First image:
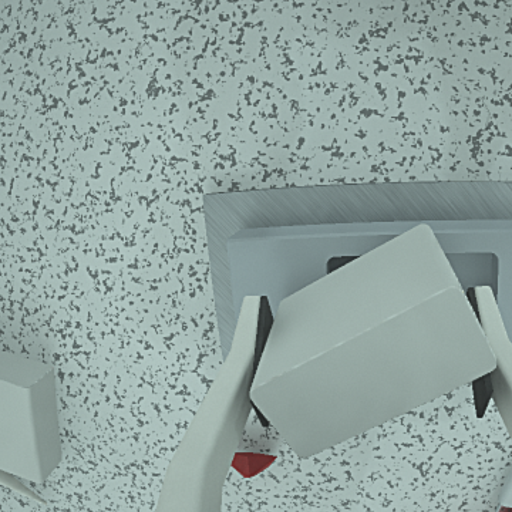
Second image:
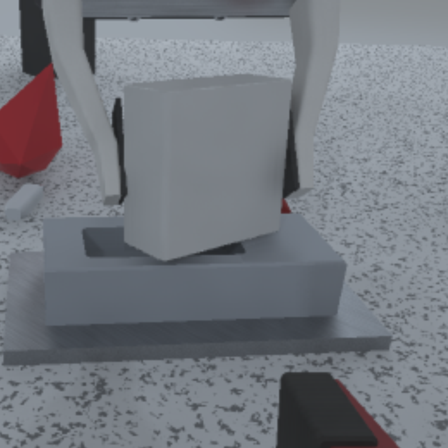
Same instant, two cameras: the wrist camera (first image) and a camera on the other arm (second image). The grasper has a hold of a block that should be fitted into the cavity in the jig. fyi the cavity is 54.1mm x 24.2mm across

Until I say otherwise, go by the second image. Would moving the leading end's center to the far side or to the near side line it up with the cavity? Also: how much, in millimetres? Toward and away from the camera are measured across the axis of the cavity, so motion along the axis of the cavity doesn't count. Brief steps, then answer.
The second image: leading end at [203, 235], cavity at [161, 240]
The first image: leading end at [368, 293], cavity at [413, 291]
Let g be the gap along the axis, d the offset away from the second image's camera, and s the offset to the right in the second image
s ≈ 14.1 mm
In the second image it looks 2.6 mm out along the axis: 0.91 g + 0.42 d - 0.01 s = 2.6
In the first image it looks -3.1 mm out along the axis: 0.29 g + 0.85 d - 0.44 s = -3.1
Solving: g = 1.6 mm, d = 3.1 mm
Answer: 3.1 mm to the near side
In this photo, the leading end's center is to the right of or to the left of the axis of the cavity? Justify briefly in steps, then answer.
Leading end at [203, 235], cavity at [161, 240]
Gap along the axis ≈ 1.7 mm
Pushed straight in, it lands at [202, 240]
Its miss has a component of 40.9 px right
Scale that way ≈ 2.91 px/mm
Offset = 40.9 / 2.91 = 14.1 mm
Answer: Right
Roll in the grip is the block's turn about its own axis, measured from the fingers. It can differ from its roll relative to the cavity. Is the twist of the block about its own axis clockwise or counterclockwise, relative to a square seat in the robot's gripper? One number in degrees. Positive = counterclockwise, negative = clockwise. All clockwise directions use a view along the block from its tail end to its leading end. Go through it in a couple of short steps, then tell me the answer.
Across its leading end, its midline runs from [141, 251] to [258, 221]
Square in the fingers, that would run from [127, 238] to [277, 232]
So it's rolled about 27° counterclockwise
Answer: 27
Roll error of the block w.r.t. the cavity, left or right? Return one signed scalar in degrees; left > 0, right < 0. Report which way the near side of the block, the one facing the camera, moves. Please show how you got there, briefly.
Across its leading end, its midline runs from [141, 251] to [258, 221]
Matched to the cavity, that would run from [127, 238] to [277, 232]
So it's rolled about 27° right
Answer: -27
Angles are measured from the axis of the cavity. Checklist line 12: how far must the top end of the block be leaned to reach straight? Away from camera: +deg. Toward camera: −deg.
-5°
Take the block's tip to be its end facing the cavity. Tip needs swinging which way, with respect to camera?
Away from the camera.
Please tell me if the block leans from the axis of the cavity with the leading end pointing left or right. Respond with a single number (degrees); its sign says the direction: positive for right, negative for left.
3
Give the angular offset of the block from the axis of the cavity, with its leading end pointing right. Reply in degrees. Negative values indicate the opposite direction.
3
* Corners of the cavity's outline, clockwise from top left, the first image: [325, 256], [498, 252], [496, 324], [330, 330]
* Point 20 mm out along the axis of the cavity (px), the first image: [419, 311]
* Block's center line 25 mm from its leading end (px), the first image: [369, 328]
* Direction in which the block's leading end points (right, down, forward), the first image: [-0.02, -0.43, 0.90]
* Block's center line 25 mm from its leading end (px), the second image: [206, 164]
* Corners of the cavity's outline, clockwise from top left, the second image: [81, 227], [228, 224], [248, 254], [86, 258]
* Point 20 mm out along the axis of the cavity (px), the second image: [165, 186]
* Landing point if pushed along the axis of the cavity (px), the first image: [368, 291]
